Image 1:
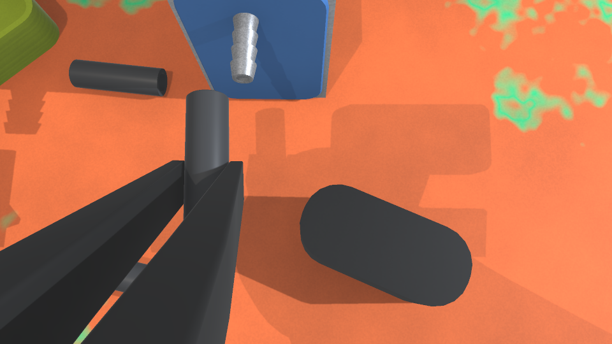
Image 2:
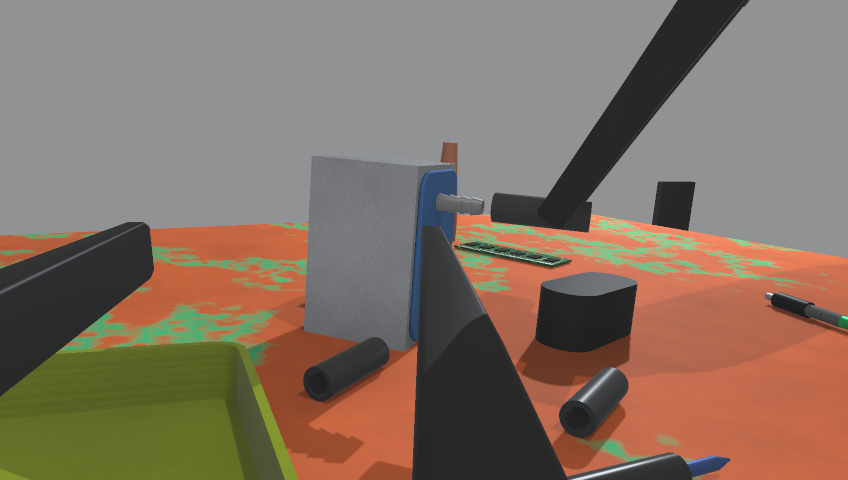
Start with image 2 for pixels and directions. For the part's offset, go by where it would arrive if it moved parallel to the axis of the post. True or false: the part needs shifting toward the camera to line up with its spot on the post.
False
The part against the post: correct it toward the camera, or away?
away
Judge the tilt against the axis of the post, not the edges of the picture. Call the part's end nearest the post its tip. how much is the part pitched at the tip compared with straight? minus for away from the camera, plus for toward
+4°
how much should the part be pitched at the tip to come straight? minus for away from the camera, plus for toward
-4°
